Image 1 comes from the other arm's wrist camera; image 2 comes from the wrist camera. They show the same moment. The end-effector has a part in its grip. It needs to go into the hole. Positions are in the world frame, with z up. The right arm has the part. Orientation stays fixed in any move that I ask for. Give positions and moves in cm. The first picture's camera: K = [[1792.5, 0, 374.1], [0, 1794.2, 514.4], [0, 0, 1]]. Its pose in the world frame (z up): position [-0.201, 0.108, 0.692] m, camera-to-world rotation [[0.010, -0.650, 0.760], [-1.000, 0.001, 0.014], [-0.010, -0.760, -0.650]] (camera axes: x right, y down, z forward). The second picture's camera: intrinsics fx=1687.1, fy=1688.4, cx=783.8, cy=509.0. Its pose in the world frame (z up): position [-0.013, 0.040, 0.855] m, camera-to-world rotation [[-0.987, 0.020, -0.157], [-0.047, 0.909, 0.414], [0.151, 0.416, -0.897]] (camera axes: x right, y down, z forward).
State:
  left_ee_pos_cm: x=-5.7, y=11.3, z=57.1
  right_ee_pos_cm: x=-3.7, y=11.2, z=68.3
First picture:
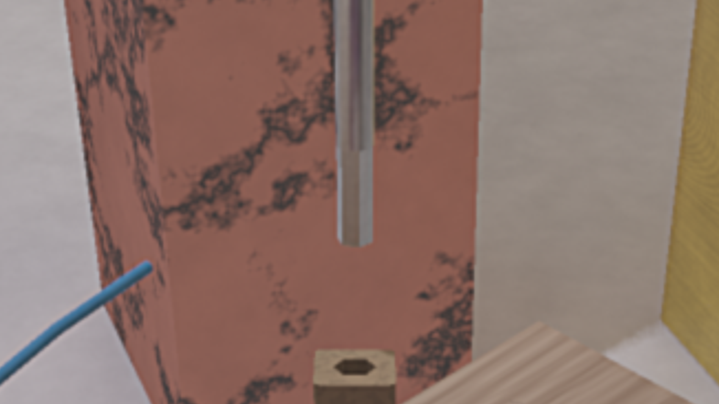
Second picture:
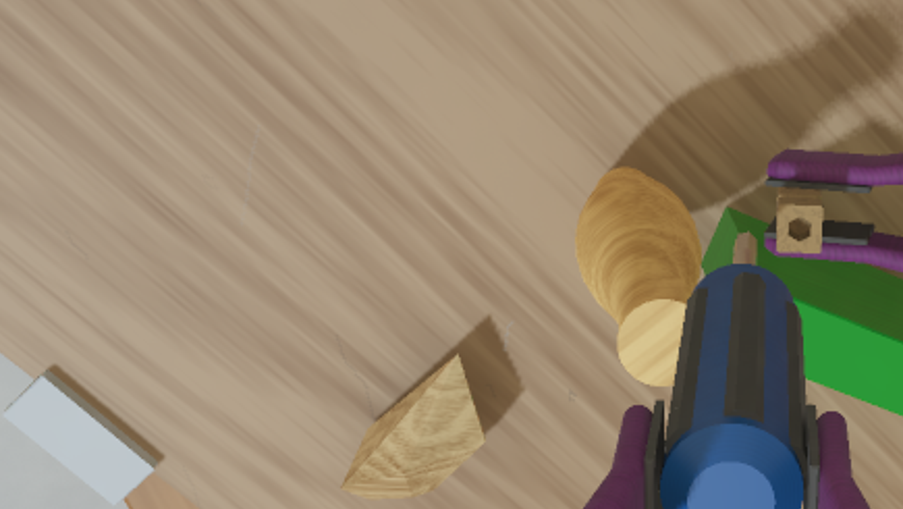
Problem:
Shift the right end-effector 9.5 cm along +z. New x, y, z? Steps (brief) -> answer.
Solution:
Now at x=-3.7, y=11.2, z=68.3
Move by x=0.0, y=0.0, z=9.5
x: -3.7 + 0.0 = -3.7
y: 11.2 + 0.0 = 11.2
z: 68.3 + 9.5 = 77.8
So: x=-3.7, y=11.2, z=77.8
